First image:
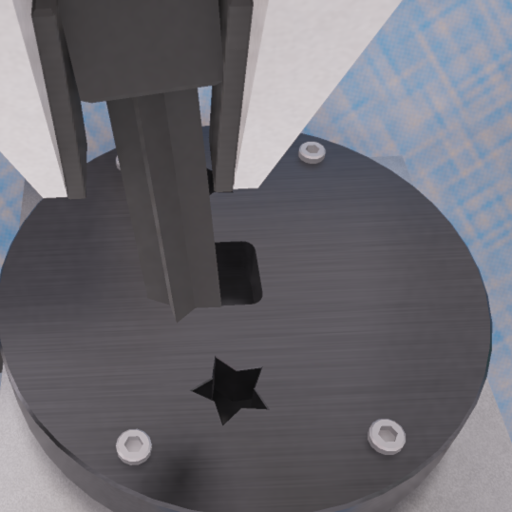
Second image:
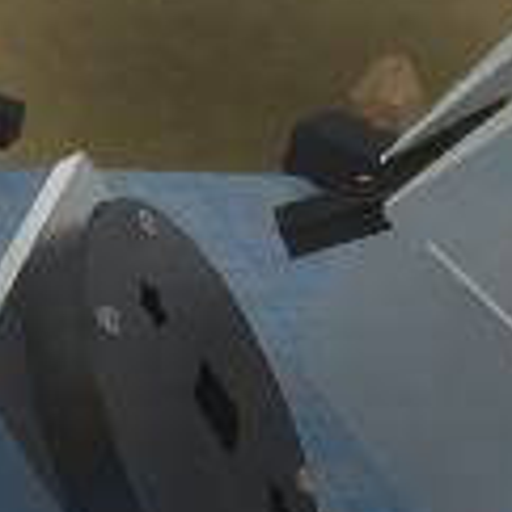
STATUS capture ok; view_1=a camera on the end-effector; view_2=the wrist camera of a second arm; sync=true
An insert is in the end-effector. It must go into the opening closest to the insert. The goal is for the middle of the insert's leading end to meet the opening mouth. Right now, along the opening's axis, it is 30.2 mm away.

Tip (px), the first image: [187, 293]
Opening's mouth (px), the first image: [231, 388]
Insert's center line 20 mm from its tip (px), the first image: [171, 190]
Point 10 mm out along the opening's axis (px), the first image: [235, 360]
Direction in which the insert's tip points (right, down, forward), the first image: [0.15, 0.71, 0.68]
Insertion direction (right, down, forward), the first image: [0.04, 0.63, 0.78]
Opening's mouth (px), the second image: [153, 304]
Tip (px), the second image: [283, 235]
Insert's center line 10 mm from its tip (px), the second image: [329, 221]
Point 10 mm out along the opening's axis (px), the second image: [194, 288]
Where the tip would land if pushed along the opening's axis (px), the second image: [159, 284]
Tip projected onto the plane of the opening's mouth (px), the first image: [185, 391]

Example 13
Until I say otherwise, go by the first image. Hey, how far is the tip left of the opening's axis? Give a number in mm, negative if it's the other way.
+8.6

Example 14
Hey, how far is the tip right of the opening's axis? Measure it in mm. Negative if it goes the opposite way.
-8.6

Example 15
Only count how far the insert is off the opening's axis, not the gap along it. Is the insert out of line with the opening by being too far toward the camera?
Yes

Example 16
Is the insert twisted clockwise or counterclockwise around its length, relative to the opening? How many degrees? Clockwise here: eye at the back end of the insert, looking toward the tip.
0°

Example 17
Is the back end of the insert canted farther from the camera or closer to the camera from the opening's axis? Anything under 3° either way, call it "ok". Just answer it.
Farther

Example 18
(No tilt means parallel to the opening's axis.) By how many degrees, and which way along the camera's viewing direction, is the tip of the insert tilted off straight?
7° toward the camera

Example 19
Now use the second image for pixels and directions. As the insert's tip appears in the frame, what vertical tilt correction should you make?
Tip tilted down

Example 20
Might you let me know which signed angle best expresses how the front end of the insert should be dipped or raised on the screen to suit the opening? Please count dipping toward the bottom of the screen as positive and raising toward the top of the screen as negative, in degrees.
+4°
